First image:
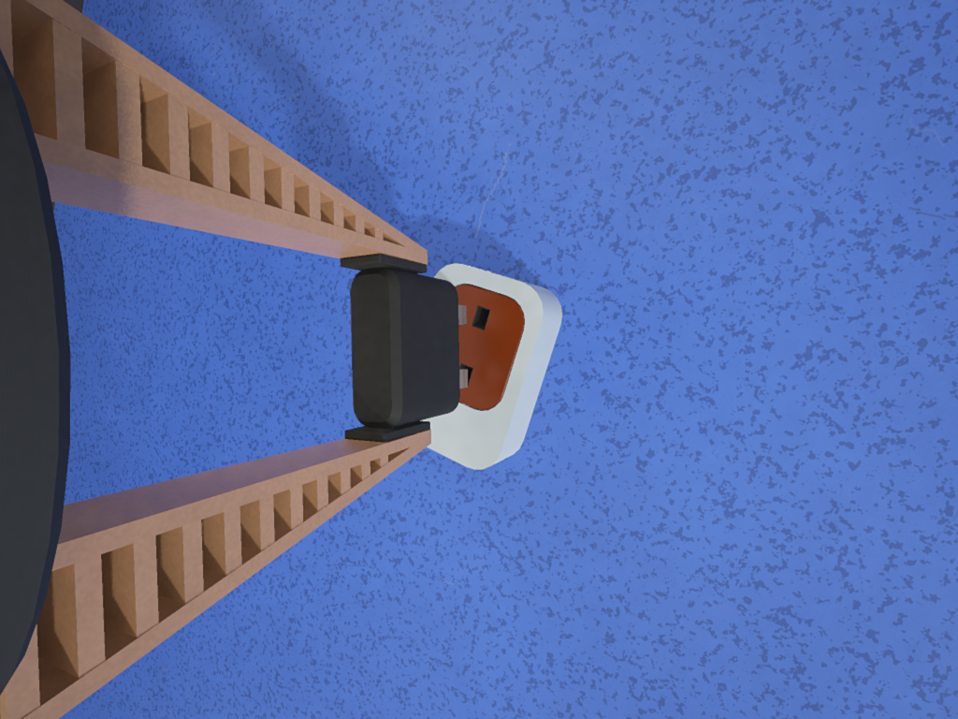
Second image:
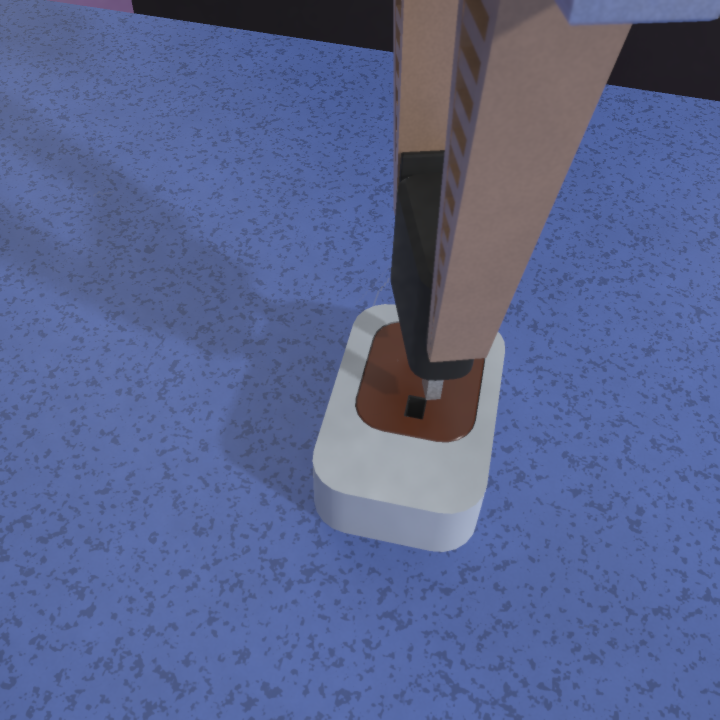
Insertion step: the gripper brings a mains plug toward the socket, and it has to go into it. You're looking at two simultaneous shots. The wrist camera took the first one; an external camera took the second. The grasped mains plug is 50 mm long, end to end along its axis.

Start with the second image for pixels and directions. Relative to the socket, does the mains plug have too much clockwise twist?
No.
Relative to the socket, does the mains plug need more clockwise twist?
Yes.
